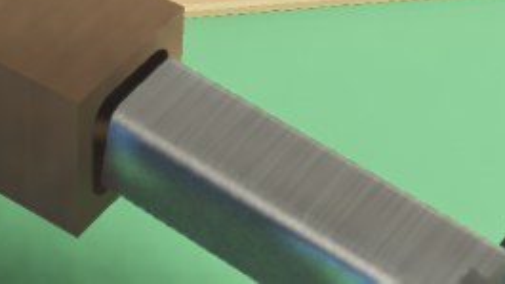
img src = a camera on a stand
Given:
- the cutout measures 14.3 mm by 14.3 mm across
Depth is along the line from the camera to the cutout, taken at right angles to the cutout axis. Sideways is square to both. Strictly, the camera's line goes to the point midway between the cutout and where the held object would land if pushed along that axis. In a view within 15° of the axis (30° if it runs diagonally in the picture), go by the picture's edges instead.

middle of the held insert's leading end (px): (137,121)
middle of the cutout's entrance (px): (131,122)
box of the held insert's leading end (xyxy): [98, 49, 176, 192]
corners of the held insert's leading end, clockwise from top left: (110,112), (176,49), (163,129), (98,192)
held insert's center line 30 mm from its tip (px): (386,271)
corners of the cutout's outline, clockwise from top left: (93,108), (170,38), (166,134), (91,206)
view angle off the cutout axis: 66°

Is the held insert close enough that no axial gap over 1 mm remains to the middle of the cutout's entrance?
yes
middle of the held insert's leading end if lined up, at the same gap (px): (137,125)
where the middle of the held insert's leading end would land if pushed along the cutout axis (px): (131,117)
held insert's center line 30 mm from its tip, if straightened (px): (389,251)

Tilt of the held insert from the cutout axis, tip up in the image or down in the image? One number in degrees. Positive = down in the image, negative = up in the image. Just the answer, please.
-4

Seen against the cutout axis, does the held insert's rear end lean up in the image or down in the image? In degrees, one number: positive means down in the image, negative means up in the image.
+4

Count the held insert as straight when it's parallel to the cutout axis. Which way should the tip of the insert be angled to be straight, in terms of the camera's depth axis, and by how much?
Away from the camera, 5°

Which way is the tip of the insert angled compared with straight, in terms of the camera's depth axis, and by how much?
Toward the camera, 5°

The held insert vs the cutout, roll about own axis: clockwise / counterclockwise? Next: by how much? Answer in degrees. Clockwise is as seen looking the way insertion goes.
0°
